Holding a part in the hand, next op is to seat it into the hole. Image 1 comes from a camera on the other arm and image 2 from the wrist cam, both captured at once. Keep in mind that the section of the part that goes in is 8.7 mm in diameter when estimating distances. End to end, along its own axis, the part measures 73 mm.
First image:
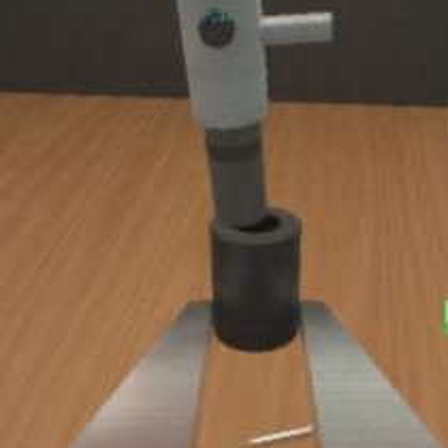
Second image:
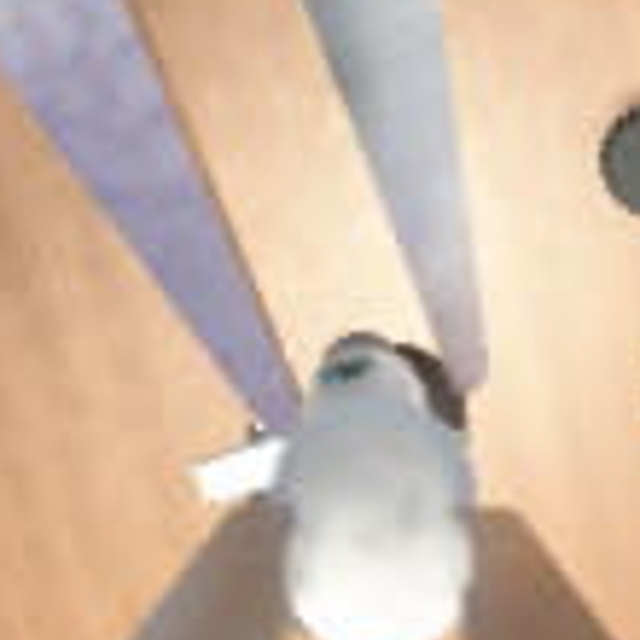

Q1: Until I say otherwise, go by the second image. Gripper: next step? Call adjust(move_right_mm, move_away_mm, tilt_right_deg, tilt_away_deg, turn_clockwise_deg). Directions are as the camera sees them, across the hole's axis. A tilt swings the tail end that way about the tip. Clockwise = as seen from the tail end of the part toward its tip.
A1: adjust(3.4, 15.7, -1, 9, 0)
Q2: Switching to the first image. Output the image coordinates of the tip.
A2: (241, 213)
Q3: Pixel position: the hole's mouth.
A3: (255, 222)
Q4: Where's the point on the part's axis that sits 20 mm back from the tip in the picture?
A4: (228, 95)
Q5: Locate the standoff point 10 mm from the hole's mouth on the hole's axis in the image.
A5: (255, 171)
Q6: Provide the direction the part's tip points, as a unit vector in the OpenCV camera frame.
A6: [0.08, 0.78, 0.63]
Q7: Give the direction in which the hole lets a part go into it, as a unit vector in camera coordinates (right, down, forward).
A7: [0.01, 0.85, 0.52]
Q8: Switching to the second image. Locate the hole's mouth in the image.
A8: (393, 486)
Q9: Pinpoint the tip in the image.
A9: (361, 373)
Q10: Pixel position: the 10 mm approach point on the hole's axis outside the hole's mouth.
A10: (394, 522)
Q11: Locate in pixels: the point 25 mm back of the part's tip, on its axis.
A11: (365, 422)
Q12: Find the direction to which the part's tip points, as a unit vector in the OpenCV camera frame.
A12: [-0.01, -0.25, 0.97]
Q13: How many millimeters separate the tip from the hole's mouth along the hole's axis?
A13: 8.7 mm
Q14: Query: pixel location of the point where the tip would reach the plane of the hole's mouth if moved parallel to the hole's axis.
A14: (362, 347)
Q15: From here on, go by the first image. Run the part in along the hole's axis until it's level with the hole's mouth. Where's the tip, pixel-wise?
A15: (242, 260)
